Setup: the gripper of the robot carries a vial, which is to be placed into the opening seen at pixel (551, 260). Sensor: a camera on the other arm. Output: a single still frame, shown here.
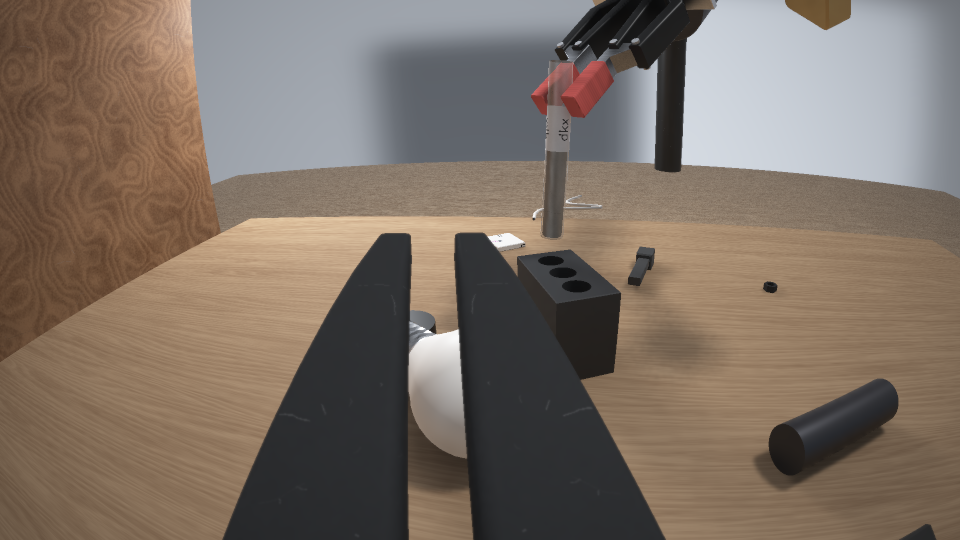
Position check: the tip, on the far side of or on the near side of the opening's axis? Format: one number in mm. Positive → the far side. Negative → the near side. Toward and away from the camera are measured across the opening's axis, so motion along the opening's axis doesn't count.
11
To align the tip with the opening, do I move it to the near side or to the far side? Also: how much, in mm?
Near side, 11 mm
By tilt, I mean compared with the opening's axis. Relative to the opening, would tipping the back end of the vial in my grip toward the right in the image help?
No
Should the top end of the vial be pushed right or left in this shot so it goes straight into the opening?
Left.
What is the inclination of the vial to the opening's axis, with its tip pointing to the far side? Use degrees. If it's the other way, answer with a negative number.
-3
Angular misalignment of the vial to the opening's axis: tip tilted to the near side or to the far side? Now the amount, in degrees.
Near side, 3°
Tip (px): (551, 236)
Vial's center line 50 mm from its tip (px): (557, 149)
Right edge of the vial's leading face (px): (561, 237)
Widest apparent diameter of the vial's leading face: 20 px
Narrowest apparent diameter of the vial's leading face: 6 px
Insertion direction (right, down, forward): [0.05, 0.92, 0.38]
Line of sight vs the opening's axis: 69°
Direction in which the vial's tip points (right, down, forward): [-0.02, 0.94, 0.34]
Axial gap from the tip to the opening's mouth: 10 mm
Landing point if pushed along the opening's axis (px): (551, 253)
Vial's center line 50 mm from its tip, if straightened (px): (550, 149)
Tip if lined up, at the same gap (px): (550, 243)
